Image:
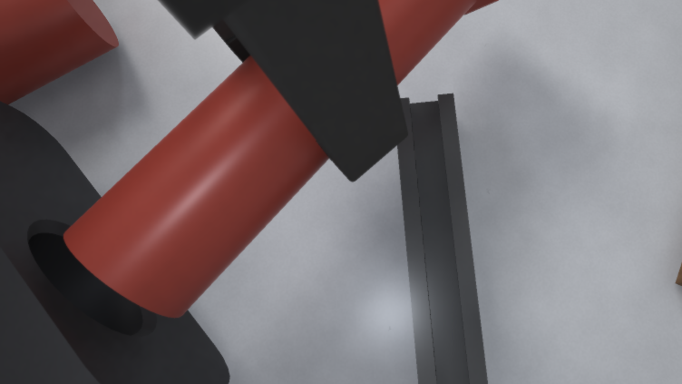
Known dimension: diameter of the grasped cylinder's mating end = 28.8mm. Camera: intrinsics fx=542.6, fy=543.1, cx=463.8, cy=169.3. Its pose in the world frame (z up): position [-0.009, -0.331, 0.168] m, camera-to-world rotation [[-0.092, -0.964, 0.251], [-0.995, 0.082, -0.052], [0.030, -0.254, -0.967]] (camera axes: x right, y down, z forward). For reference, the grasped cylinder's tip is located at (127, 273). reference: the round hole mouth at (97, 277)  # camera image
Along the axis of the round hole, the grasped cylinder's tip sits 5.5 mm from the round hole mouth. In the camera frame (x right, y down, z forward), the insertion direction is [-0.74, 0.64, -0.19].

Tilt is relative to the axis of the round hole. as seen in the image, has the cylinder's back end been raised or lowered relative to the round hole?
it's been raised.
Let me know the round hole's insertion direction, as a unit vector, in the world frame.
[-0.60, 0.80, 0.00]
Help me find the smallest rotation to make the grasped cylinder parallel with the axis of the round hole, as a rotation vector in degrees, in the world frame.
[-1, -1, -9]
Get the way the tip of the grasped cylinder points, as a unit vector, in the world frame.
[-0.72, 0.70, 0.03]
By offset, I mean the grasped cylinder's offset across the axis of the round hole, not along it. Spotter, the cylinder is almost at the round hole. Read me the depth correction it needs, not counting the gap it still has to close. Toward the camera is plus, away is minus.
-3 mm
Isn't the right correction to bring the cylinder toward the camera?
No
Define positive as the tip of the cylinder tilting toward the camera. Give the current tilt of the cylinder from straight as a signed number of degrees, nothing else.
5
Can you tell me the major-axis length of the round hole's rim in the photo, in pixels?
142 px
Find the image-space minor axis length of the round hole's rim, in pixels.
56 px
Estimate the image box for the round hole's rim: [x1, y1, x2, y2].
[36, 226, 149, 328]
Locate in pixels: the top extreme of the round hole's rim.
(44, 227)
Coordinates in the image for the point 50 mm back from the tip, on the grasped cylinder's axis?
(292, 107)
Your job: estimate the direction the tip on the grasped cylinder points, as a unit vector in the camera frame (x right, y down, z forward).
[-0.63, 0.74, -0.24]
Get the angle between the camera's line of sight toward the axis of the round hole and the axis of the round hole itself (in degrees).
69°
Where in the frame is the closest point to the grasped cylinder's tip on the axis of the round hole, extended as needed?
(119, 259)
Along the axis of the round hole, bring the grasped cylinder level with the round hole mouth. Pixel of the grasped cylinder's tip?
(104, 291)
